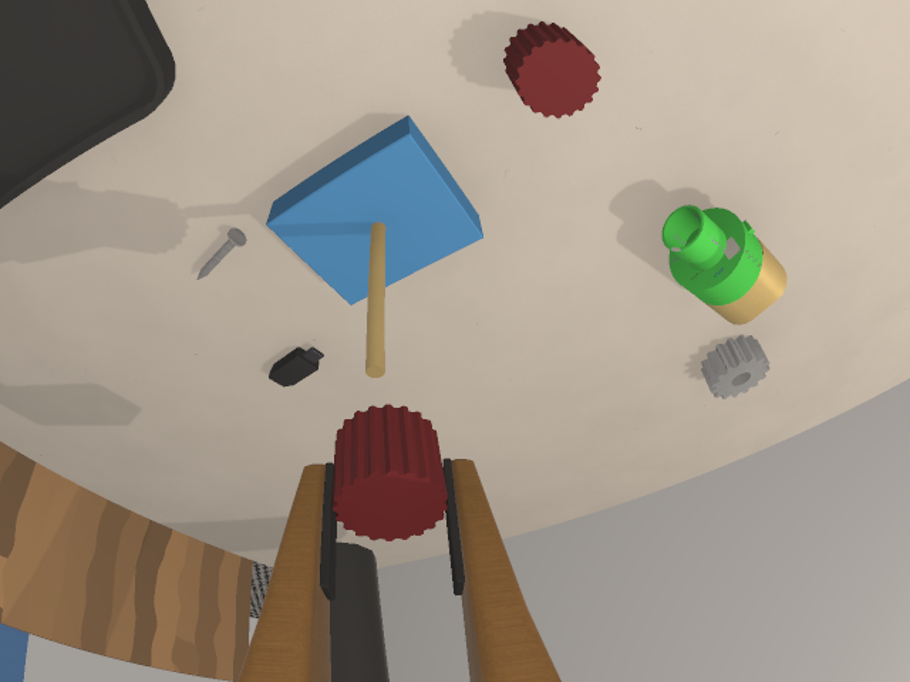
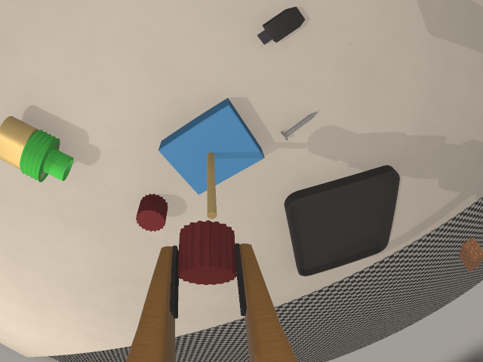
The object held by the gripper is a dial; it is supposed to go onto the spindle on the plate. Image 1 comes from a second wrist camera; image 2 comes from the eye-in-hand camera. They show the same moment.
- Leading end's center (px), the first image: (386, 442)
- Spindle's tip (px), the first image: (375, 372)
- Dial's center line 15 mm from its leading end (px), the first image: (389, 488)
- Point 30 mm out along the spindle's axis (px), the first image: (375, 474)
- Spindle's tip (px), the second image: (212, 215)
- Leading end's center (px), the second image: (207, 234)
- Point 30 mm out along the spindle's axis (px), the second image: (213, 259)
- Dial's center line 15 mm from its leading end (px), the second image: (206, 263)
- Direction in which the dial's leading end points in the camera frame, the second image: [-0.05, -0.78, 0.63]
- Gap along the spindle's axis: 18.6 mm
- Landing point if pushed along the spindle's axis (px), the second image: (206, 208)
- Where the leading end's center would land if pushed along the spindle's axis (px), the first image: (385, 383)
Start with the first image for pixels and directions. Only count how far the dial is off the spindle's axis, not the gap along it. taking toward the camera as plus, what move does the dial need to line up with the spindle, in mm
+5.1 mm
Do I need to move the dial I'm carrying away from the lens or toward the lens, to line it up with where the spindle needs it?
I need to move it toward the lens.
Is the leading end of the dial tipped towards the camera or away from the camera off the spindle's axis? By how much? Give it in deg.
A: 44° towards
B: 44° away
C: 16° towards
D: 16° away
D
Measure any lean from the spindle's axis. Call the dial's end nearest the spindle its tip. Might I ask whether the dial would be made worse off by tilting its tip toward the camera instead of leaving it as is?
No
